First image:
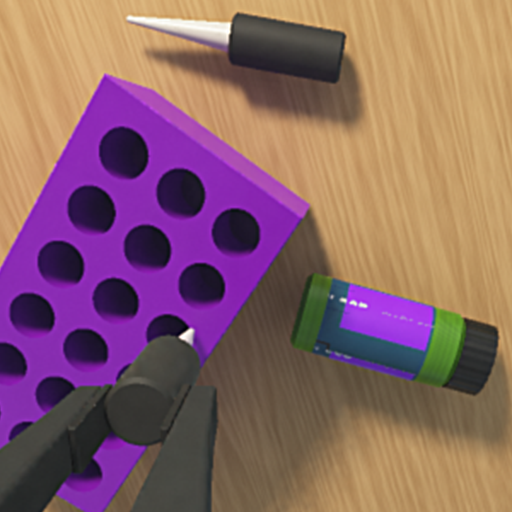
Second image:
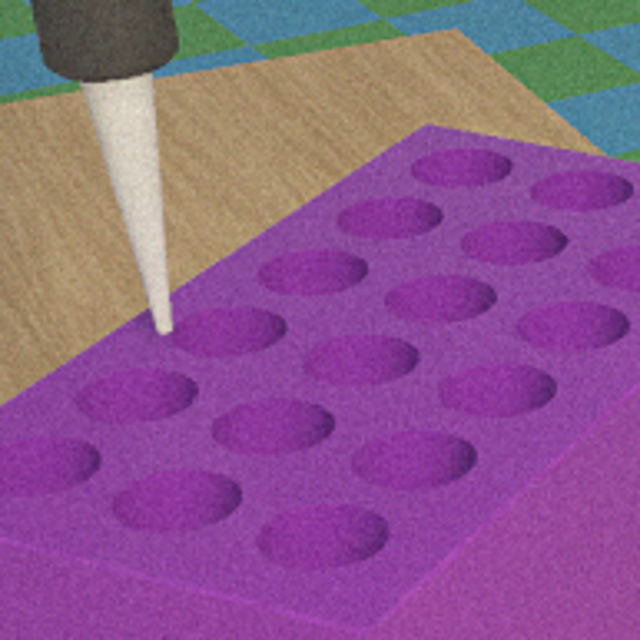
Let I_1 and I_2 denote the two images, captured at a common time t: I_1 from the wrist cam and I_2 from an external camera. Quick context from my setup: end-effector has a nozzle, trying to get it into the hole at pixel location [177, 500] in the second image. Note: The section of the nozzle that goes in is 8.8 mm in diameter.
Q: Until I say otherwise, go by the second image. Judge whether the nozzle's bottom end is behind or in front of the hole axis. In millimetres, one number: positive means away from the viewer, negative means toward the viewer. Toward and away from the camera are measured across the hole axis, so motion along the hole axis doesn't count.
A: 40.4
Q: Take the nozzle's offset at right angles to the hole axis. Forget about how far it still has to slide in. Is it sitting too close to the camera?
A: No
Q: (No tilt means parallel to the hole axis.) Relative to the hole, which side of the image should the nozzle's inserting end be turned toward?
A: Left
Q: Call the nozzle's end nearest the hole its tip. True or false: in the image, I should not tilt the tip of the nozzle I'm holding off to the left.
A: False
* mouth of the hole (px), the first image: (180, 194)
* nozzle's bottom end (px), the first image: (191, 331)
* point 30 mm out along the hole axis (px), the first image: (155, 200)
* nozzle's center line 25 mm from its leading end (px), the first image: (177, 353)
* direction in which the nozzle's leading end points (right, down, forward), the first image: [0.00, -0.35, 0.94]
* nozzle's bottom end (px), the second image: (164, 329)
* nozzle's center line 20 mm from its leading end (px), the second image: (135, 178)
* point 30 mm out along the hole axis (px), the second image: (141, 254)
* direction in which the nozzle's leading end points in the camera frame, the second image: [0.03, 0.83, 0.56]
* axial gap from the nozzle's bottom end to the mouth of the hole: 1.9 mm
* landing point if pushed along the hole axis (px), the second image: (166, 344)
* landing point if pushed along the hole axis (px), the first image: (192, 330)
